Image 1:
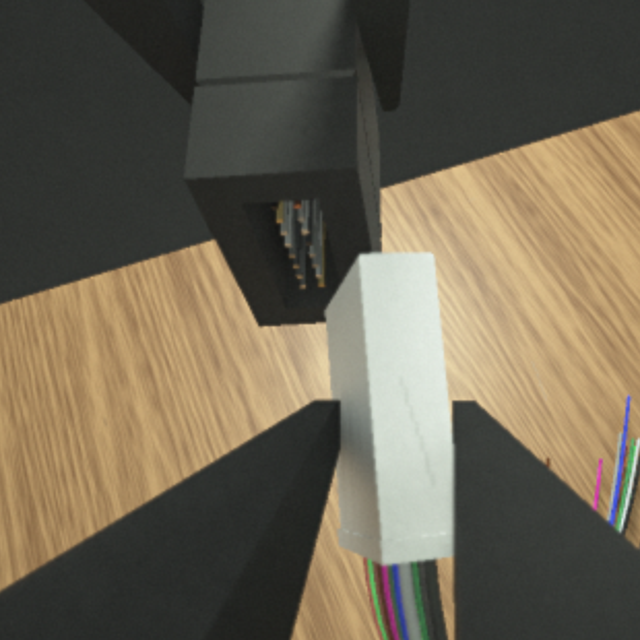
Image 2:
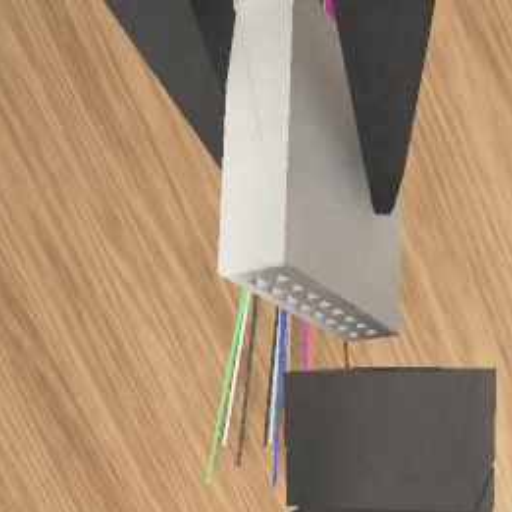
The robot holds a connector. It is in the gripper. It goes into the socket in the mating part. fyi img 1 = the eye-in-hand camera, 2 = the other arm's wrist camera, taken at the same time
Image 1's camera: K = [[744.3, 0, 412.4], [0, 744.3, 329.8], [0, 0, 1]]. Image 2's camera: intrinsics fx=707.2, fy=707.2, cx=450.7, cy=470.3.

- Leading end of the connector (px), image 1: (372, 283)
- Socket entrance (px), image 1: (300, 260)
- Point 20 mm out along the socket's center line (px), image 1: (295, 416)
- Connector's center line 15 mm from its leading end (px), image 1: (384, 417)
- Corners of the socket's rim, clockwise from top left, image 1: (241, 204), (318, 199), (346, 305), (285, 309)
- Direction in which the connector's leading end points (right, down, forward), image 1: [-0.09, -0.98, 0.19]
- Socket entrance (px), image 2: (410, 369)
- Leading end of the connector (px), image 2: (319, 309)
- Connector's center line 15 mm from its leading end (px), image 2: (323, 177)
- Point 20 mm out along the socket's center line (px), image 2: (410, 183)
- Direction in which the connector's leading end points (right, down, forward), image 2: [-0.01, 0.99, -0.12]
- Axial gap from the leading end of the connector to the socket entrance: 6 mm
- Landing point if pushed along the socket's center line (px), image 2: (320, 369)
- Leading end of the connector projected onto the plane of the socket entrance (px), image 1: (371, 236)

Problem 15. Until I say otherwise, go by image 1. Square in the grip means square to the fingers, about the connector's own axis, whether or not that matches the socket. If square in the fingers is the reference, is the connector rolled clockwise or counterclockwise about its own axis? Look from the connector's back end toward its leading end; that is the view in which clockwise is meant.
Clockwise

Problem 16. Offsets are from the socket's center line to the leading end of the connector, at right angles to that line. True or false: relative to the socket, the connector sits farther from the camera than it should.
False

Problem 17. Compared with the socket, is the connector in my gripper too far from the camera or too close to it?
It's too close to the camera.

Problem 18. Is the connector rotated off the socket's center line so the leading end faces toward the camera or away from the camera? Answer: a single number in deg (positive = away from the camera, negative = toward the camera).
-16

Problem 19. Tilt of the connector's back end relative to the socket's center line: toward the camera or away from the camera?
Away

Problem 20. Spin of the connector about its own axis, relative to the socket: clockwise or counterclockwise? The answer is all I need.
Clockwise

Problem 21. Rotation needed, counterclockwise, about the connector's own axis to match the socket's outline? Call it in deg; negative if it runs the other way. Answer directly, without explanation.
16

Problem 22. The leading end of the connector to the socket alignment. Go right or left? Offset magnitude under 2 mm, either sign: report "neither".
Left

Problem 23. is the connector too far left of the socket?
no

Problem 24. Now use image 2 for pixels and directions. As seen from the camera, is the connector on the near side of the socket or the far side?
near

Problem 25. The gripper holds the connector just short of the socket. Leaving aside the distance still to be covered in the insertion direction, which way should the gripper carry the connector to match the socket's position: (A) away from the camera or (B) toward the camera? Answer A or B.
A

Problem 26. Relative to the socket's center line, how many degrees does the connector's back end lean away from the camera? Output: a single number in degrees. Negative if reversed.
16

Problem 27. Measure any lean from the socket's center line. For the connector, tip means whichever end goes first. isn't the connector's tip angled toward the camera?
yes
